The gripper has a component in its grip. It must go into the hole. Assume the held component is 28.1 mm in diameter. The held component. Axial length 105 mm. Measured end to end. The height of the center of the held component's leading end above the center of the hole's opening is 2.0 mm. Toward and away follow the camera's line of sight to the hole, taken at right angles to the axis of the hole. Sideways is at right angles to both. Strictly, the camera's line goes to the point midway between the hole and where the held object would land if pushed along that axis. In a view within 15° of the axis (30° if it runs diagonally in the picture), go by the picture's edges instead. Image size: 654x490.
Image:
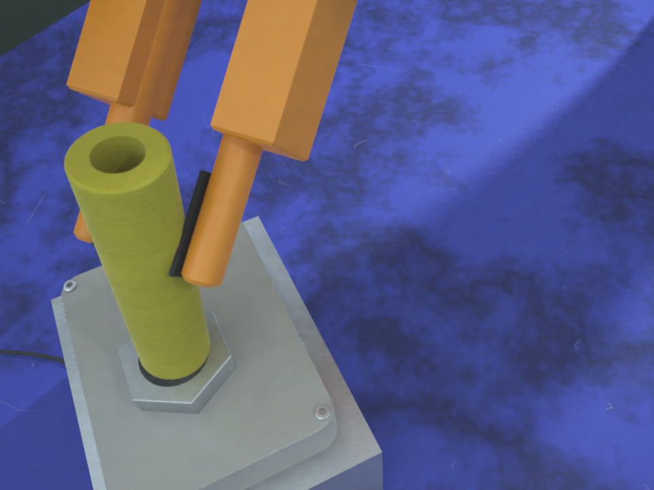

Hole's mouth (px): (173, 353)
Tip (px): (174, 347)
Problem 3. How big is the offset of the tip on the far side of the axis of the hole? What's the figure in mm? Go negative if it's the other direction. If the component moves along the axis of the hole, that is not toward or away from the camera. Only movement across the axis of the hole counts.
0.8
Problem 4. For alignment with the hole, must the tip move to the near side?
Yes
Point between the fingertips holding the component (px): (144, 261)
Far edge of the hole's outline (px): (158, 327)
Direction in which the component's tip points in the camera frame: [-0.05, 0.63, 0.78]
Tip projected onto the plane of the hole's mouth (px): (176, 349)
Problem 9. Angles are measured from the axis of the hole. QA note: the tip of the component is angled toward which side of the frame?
Left
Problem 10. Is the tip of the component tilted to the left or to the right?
The tip is tilted to the left.
